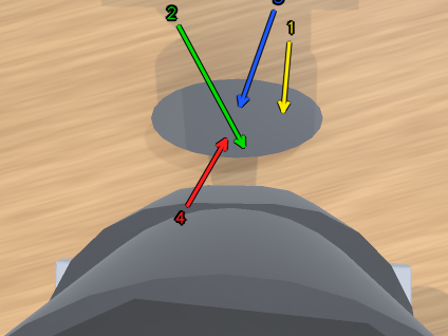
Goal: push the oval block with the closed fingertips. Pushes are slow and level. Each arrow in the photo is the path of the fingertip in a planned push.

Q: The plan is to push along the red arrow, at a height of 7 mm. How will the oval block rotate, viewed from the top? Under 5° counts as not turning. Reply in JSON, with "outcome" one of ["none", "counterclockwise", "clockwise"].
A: {"outcome": "none"}
